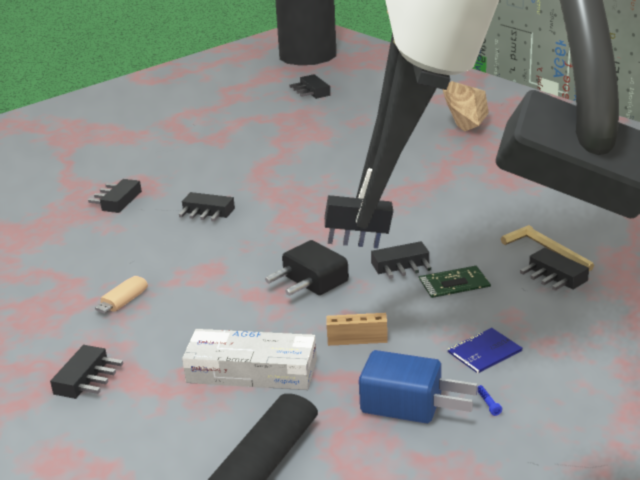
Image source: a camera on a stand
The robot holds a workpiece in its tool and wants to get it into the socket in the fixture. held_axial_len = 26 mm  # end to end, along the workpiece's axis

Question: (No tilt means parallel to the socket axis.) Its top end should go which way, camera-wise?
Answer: Away from the camera.
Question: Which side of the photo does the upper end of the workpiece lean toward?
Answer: The right.
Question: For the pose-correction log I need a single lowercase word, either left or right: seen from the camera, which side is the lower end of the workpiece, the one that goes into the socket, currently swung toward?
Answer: left
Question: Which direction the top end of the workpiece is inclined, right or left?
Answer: It is inclined to the right.
